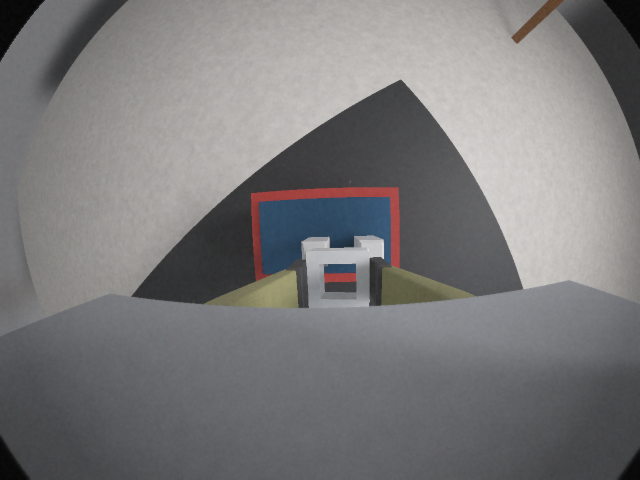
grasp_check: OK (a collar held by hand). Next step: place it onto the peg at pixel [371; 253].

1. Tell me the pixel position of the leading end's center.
(340, 276)

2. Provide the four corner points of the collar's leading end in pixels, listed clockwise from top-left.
(311, 248), (369, 247), (369, 303), (314, 302)

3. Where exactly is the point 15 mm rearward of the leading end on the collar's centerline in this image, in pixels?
(337, 281)

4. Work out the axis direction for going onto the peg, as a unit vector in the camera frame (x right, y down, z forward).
[0.06, -0.11, 0.99]

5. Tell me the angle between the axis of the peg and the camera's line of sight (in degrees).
11.5°

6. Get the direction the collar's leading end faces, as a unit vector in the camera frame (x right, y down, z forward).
[0.19, -0.12, 0.97]

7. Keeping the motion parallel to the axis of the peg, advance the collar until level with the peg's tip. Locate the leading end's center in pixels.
(340, 272)

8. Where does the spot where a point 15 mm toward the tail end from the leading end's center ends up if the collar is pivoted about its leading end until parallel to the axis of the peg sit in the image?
(341, 281)

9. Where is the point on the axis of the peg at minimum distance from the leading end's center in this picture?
(374, 255)

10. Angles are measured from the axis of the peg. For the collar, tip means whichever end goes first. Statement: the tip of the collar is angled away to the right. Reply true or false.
true

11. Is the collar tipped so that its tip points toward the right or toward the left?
Its tip points toward the right.

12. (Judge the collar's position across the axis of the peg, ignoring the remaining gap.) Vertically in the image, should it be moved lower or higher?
Higher

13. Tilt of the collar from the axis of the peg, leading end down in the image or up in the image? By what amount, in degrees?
up, 0.6°
